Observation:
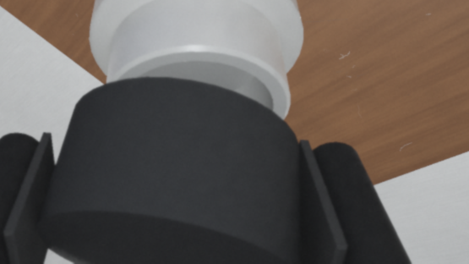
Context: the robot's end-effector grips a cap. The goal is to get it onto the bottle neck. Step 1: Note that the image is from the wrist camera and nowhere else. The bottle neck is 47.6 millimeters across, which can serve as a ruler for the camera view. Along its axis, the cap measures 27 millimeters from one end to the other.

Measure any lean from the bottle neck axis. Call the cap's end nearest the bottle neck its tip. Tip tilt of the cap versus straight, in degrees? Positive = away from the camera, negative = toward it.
-4°
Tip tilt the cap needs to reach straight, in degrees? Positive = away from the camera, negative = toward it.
+4°
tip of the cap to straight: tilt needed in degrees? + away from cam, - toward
+4°
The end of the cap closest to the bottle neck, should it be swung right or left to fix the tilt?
It should be swung left.
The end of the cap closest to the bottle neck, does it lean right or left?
It leans right.
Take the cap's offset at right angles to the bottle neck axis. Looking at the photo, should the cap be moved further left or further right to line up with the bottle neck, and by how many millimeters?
Further right, 3.5 mm
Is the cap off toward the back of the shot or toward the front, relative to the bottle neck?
Toward the front
